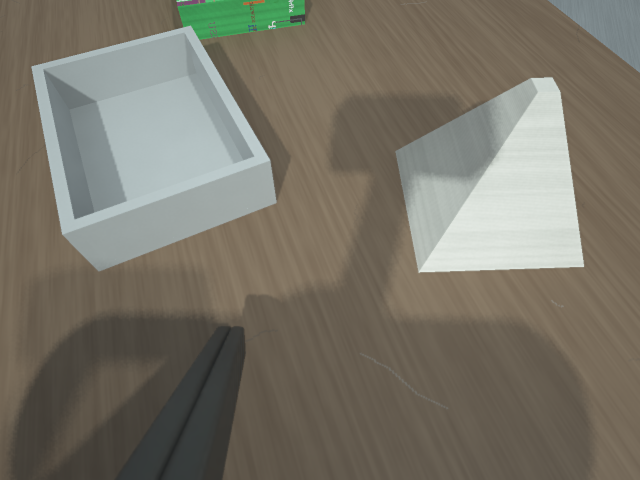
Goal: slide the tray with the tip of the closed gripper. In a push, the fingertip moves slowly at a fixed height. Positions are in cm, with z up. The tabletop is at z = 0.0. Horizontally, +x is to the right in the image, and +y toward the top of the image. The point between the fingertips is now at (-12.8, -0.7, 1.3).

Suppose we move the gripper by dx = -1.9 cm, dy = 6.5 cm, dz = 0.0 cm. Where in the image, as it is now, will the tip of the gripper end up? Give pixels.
(201, 163)

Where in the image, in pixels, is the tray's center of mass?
(153, 139)

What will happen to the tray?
It slides, and turns counterclockwise by about 10° (seen from above).

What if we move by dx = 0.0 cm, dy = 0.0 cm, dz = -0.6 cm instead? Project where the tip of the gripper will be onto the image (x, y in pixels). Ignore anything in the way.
(236, 344)
